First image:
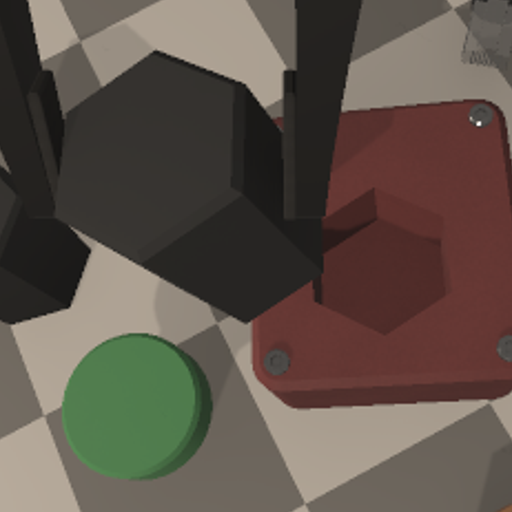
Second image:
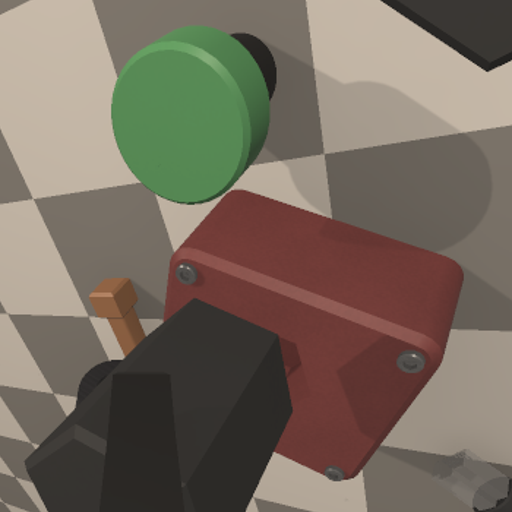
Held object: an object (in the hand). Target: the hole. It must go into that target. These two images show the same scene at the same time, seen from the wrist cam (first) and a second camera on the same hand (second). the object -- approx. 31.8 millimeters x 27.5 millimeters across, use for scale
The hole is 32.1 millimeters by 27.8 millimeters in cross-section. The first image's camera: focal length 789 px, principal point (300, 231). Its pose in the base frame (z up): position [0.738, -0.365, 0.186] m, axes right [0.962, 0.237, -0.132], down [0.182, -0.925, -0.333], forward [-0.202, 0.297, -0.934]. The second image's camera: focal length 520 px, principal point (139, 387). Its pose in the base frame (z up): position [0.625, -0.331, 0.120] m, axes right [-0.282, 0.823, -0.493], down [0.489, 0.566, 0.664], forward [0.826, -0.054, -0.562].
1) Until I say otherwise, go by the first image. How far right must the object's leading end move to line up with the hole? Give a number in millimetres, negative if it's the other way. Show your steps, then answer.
Leading end at (250, 238), hole at (379, 258)
Gap along the axis ≈ 24.0 mm
Pushed straight in, it lands at (272, 276)
Its miss has a component of 106.5 px left
Scale that way ≈ 4.86 px/mm
Offset = 106.5 / 4.86 = 21.9 mm
=> 21.9

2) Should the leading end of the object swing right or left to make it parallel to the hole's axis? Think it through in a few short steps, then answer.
Leading end at (250, 238)
30 mm back along its center line: (176, 175)
If it were straight, that would be at (210, 171)
The difference has a component of 33.9 px left
At about 6.95 px/mm, that's 33.9 / 6.95 = 4.9 mm
Its back end leans asin(4.9 / 30) = 9° that way, so its leading end points right
=> Left

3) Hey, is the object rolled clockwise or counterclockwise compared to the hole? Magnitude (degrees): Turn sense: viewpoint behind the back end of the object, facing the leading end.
2° clockwise
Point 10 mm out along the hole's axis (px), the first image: (377, 243)
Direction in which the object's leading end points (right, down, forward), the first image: [0.30, 0.32, 0.90]
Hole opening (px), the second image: (249, 369)
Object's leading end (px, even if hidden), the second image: (217, 370)
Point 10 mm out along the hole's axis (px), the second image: (233, 396)
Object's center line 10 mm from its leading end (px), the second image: (196, 400)
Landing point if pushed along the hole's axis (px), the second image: (262, 299)

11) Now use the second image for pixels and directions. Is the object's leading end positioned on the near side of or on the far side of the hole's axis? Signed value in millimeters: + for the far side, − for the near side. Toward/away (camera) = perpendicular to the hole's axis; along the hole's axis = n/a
-21.5

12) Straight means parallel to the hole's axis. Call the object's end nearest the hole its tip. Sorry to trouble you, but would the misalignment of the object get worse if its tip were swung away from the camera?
Yes
